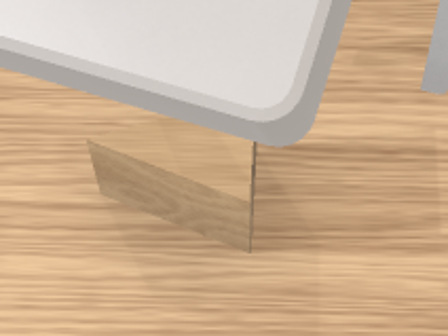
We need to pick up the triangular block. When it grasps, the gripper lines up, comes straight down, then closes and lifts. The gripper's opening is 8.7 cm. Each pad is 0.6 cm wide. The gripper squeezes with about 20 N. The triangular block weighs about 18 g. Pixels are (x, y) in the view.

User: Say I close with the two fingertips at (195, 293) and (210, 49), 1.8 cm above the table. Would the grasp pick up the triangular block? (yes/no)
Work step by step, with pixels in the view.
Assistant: Way in: clear.
The fingers overlap it by 1.3 cm from their tips.
Width at the pads: 2.8 cm
Once gripped, the pads press on it about 20° from head-on.
Weight: about 18 g
Center of mass: (200, 171), 0.1 cm horizontally from the middle of where it's gripped
The pads can hold that.
Answer: yes
